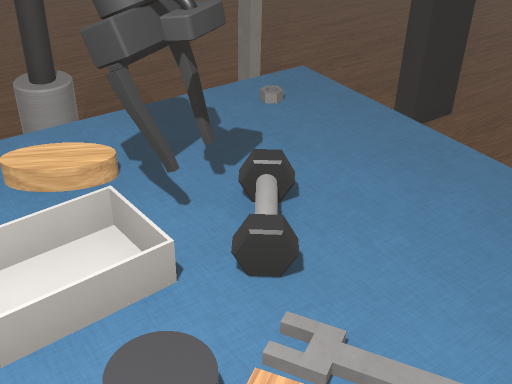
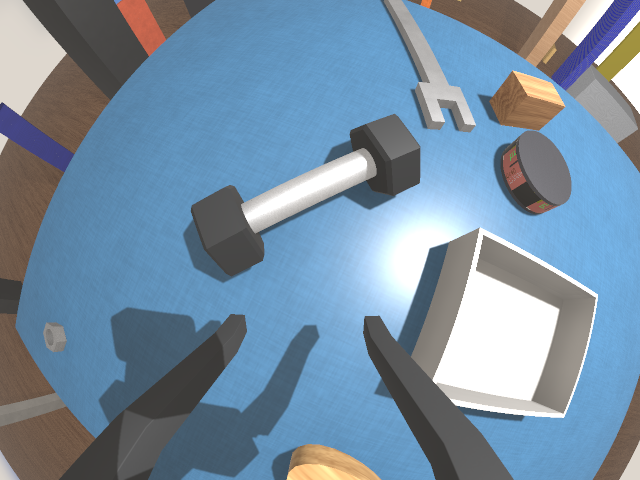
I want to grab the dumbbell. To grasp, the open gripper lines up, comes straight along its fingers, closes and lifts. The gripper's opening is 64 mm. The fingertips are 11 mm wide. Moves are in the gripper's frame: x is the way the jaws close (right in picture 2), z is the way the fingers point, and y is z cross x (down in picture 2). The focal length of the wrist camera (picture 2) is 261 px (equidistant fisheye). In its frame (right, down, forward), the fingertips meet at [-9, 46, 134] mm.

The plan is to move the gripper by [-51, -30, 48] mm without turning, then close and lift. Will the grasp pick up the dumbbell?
No

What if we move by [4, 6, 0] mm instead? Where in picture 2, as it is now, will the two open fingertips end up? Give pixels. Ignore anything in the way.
[254, 333] and [369, 333]

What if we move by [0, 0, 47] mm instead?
[263, 289] and [354, 289]

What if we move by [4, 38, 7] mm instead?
[262, 367] and [363, 368]

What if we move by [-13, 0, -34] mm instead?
[201, 358] and [344, 366]

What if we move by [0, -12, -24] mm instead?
[229, 327] and [373, 330]

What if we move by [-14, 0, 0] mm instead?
[222, 321] and [337, 325]

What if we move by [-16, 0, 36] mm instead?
[237, 295] and [331, 297]

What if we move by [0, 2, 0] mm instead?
[246, 326] and [363, 328]
